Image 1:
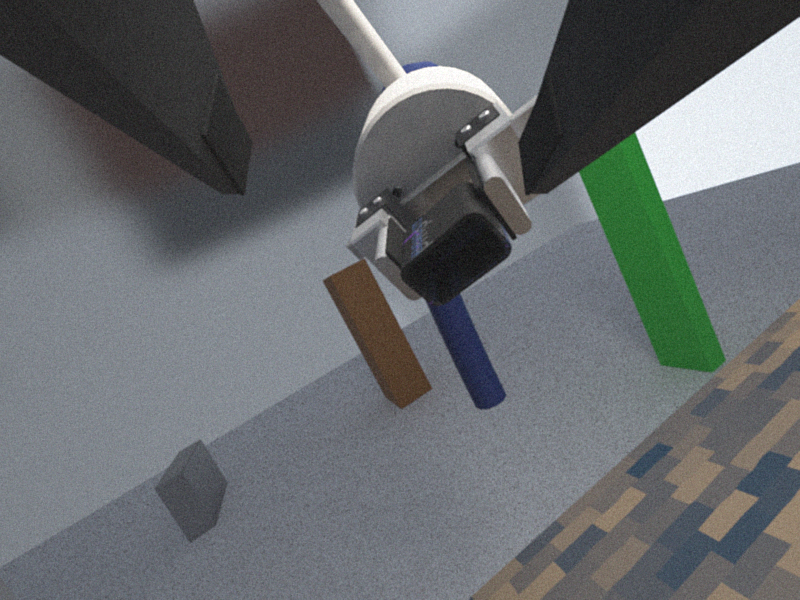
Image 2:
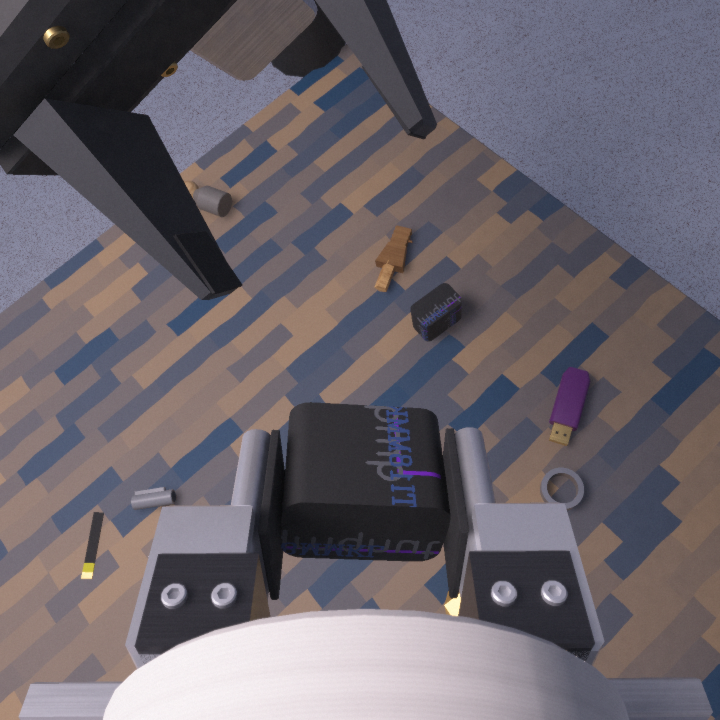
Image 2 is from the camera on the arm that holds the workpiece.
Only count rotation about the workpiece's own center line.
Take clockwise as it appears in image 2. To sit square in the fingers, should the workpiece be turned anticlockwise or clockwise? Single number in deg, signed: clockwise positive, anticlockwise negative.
-6
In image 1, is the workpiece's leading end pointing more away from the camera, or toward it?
toward
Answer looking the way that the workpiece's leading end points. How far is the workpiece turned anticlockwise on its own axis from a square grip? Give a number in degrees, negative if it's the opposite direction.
-6
